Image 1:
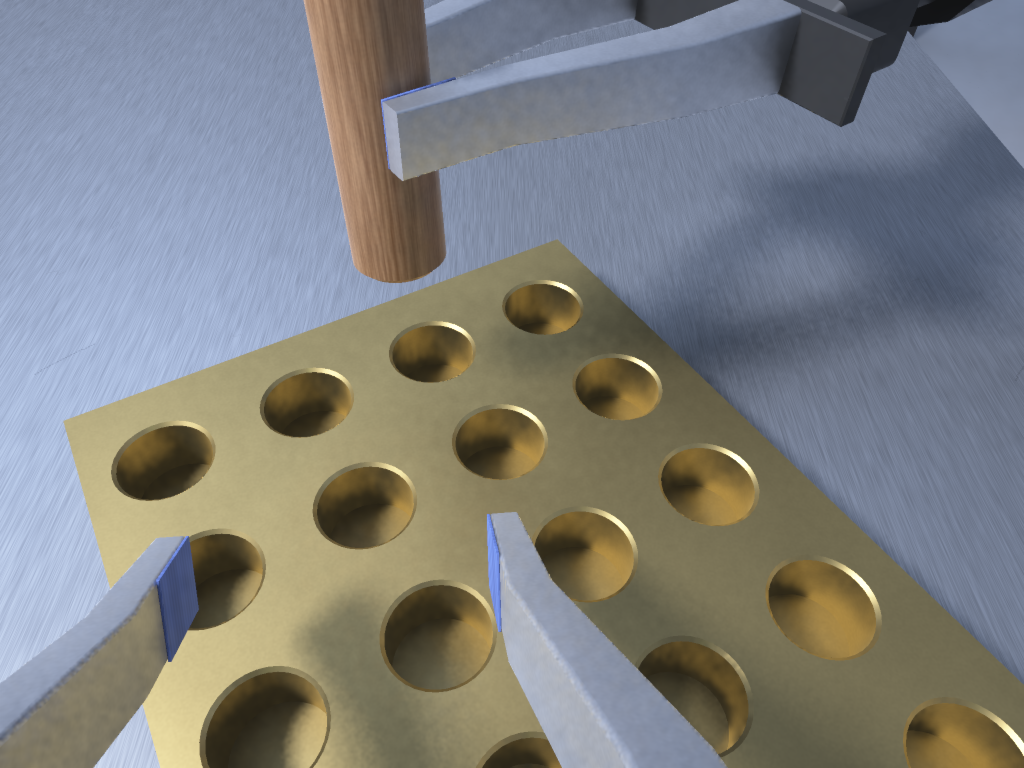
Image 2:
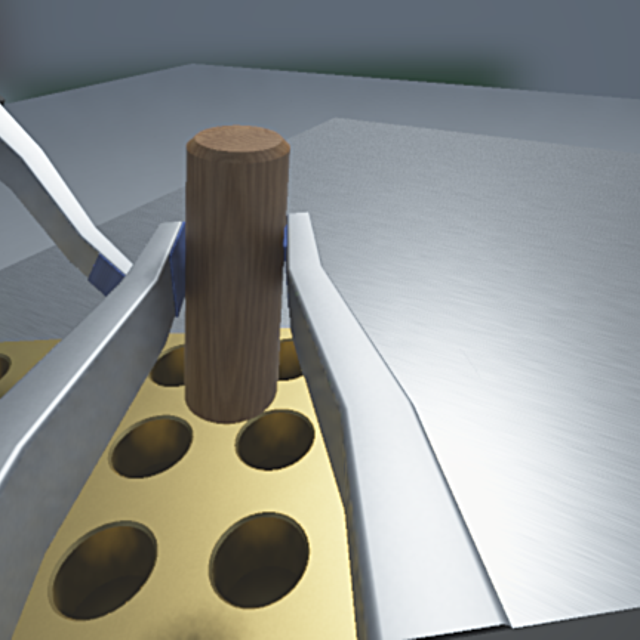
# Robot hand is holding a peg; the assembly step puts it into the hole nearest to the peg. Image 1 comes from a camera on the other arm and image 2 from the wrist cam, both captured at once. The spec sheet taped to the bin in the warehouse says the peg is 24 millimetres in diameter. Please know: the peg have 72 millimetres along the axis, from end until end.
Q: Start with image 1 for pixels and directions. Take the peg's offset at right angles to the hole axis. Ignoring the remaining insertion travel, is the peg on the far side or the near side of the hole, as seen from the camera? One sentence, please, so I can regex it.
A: It is on the near side.

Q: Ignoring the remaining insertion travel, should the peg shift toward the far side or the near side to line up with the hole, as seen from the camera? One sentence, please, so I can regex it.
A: It should shift toward the far side.

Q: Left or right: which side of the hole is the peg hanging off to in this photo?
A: left

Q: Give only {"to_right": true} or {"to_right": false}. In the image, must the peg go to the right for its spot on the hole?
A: {"to_right": true}

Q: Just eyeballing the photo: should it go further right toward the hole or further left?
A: It should go further right.

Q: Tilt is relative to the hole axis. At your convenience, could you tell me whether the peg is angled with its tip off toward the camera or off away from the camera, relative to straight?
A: Toward

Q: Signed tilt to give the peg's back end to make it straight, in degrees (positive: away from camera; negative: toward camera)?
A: -5.9°
